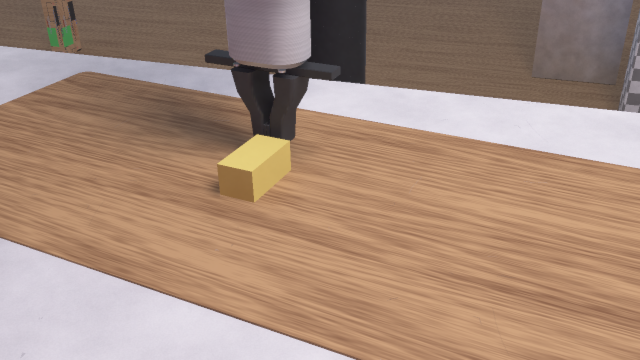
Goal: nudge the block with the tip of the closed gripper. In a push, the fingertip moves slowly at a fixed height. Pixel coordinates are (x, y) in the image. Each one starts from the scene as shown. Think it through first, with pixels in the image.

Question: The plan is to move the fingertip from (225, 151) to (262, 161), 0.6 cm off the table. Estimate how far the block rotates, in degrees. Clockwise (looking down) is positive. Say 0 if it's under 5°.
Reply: Center of mass: (255, 167)
Looking along the push, its line passes 1.7 cm left of the center of mass.
Pushing on the left turns it clockwise.
Answer: 36

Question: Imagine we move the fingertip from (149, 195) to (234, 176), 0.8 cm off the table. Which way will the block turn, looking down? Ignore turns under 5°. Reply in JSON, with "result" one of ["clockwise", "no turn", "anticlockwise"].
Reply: Center of mass: (255, 167)
The line of the push goes through the center of mass.
The fingertip meets that side 51° from head-on, so it slides along it, and the force ends up right of the center of mass.
That turns it counterclockwise.
Answer: {"result": "anticlockwise"}

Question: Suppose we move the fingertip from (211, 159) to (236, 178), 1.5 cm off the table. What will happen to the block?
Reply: Center of mass: (255, 167)
Looking along the push, its line passes 2.1 cm right of the center of mass.
Pushing on the right turns it counterclockwise.
Answer: It slides, and turns counterclockwise by about 45° (seen from above).

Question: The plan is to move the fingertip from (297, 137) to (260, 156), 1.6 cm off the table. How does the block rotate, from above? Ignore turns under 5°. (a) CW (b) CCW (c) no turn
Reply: Center of mass: (255, 167)
Looking along the push, its line passes 0.1 cm right of the center of mass.
That leaves almost no lever to turn it.
Answer: c
